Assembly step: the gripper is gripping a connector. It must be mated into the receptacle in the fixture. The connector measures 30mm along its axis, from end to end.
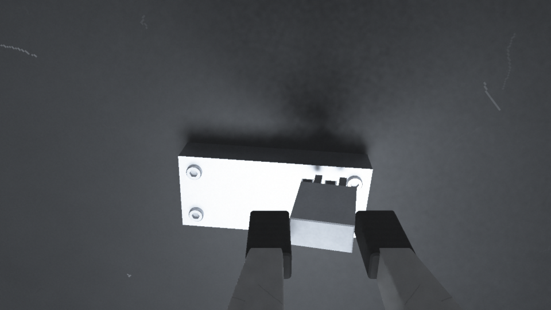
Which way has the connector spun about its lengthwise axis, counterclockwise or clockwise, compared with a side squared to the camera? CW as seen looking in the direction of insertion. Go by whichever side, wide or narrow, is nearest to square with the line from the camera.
Counterclockwise

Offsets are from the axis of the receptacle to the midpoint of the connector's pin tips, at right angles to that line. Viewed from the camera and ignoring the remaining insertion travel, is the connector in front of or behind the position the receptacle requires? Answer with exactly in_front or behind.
in_front

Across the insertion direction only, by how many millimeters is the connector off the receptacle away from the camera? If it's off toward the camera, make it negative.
-3.7 mm

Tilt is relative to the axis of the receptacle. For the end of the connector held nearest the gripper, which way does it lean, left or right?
left

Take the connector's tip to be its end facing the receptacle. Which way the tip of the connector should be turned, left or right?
It should be turned to the left.

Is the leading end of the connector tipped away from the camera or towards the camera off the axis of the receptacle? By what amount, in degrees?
Towards, 0.4°

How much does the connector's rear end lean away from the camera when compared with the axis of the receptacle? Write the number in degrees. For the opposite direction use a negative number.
0.4

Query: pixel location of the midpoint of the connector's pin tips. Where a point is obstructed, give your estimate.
(330, 179)

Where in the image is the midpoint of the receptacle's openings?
(318, 184)

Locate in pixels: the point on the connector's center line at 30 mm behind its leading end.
(320, 235)

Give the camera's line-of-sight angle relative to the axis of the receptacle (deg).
29.5°

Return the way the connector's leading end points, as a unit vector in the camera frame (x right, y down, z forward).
[0.21, -0.44, 0.87]

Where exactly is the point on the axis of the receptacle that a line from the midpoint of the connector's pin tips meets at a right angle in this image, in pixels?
(319, 190)

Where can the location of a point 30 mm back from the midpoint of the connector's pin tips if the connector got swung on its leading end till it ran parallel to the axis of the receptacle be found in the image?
(338, 233)

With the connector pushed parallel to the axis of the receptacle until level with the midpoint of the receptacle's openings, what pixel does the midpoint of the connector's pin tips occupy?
(330, 174)

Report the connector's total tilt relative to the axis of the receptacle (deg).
8.8°
